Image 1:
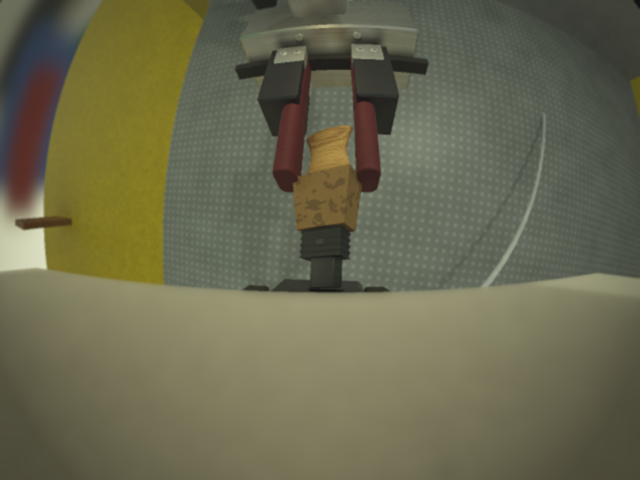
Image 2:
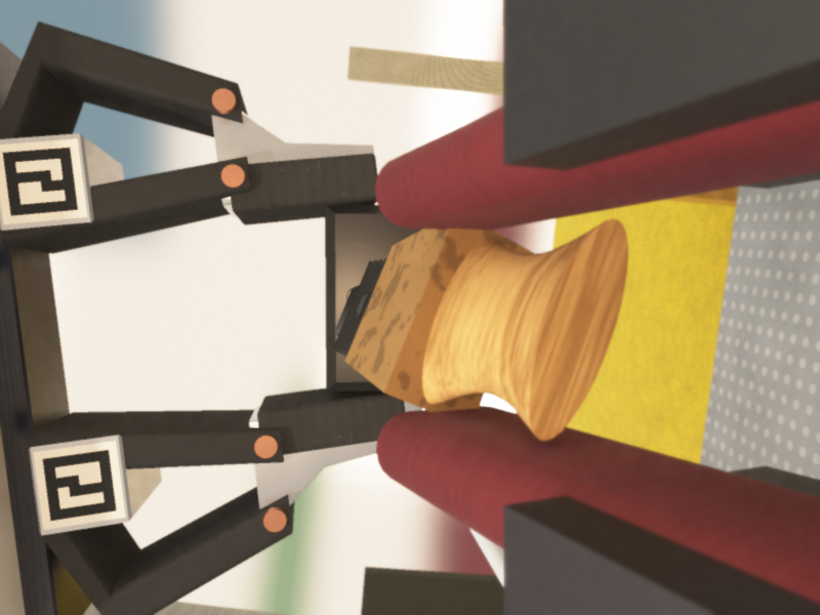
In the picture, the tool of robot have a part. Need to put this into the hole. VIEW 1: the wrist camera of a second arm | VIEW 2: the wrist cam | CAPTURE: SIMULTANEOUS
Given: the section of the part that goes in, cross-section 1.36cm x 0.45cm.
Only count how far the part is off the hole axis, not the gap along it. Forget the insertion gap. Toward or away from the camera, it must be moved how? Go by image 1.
Away from the camera
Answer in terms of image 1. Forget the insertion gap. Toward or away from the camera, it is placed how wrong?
Too much toward the camera
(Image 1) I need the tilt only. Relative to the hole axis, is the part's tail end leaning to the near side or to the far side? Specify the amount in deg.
far side, 19°
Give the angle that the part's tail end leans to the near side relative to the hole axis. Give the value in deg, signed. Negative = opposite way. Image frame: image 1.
-19
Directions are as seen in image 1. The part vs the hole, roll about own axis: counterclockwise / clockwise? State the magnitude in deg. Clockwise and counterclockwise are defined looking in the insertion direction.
clockwise, 24°
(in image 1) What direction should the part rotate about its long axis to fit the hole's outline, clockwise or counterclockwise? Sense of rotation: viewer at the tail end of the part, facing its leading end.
counterclockwise
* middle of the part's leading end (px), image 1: (323, 287)
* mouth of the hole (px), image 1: (325, 290)
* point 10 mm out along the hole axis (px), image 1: (326, 265)
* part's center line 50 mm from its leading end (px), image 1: (327, 173)
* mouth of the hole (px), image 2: (361, 317)
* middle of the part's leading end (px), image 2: (352, 313)
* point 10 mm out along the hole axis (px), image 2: (361, 318)
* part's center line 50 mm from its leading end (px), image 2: (474, 320)
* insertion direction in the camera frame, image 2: [-0.09, -0.01, 1.00]
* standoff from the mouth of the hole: 0.0018 m
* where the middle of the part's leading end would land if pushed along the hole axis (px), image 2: (352, 313)
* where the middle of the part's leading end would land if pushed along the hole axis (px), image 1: (323, 291)
